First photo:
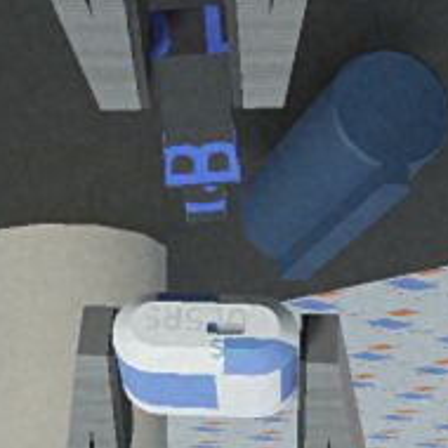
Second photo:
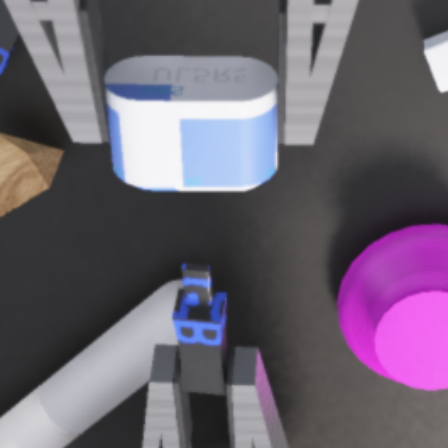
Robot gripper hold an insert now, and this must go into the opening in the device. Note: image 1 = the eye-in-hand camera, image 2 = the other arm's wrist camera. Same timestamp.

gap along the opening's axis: 20 mm
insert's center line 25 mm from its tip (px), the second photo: [204, 362]
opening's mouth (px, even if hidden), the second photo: [177, 178]
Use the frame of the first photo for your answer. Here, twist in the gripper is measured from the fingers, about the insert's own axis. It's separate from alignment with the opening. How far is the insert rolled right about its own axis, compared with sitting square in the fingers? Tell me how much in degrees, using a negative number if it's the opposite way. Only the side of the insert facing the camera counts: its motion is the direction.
5
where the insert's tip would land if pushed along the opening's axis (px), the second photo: [190, 159]
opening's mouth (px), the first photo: [225, 328]
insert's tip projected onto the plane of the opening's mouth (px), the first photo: [214, 296]
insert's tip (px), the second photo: [195, 267]
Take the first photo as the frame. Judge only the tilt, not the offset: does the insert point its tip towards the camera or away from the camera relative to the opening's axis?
towards
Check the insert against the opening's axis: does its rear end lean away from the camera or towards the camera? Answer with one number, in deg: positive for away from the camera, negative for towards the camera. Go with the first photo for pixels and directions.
8
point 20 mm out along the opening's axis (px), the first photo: [218, 252]
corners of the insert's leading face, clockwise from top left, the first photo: [186, 213], [225, 210], [226, 220], [187, 223]
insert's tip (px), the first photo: [206, 216]
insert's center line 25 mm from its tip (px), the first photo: [192, 63]
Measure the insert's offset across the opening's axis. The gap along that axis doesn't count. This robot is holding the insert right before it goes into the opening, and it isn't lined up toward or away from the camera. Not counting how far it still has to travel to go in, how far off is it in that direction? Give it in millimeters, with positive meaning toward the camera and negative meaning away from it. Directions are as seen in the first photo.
-4 mm
